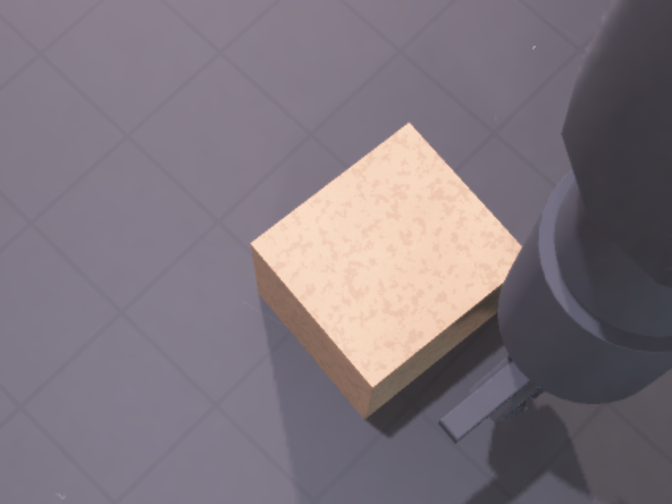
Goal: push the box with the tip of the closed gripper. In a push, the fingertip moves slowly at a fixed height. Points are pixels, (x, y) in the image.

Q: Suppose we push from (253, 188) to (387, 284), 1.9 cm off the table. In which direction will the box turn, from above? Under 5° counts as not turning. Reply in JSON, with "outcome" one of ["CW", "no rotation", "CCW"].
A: {"outcome": "no rotation"}
